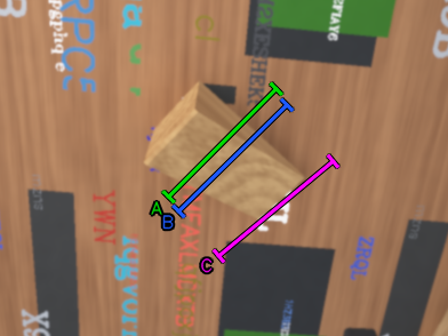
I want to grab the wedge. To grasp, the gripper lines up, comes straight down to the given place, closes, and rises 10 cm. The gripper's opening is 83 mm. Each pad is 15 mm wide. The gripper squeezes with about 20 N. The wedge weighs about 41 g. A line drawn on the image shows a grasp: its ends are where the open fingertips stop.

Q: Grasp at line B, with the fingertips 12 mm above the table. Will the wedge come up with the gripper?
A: Yes
